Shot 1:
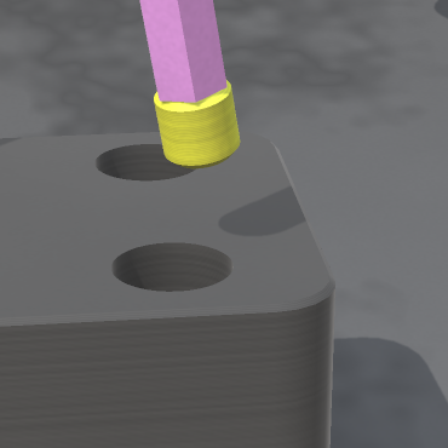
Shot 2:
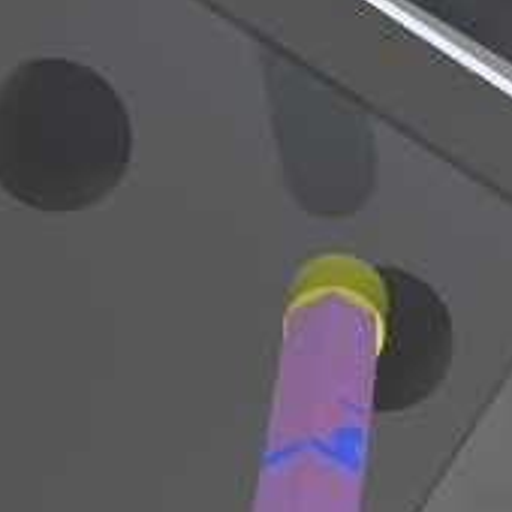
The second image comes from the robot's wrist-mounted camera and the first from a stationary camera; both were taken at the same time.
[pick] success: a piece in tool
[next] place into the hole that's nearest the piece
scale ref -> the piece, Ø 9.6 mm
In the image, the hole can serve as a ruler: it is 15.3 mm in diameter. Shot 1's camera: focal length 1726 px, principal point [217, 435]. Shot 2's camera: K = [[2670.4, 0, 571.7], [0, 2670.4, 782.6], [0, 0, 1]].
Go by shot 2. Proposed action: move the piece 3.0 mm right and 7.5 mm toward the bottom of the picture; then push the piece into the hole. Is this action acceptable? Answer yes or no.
No. Swing the piece's rear end 12° toward the top of the picture, pivoting on its leading end. Then make that move, and guide it straight in.
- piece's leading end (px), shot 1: [203, 153]
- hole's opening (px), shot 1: [172, 266]
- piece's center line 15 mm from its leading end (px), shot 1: [183, 42]
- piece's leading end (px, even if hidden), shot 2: [338, 294]
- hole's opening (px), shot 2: [379, 339]
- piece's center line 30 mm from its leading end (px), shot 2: [317, 440]
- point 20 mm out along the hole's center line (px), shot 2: [365, 391]
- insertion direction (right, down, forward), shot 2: [0.00, -0.40, 0.92]
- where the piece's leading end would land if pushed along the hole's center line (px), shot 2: [348, 267]
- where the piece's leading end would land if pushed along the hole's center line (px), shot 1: [203, 244]
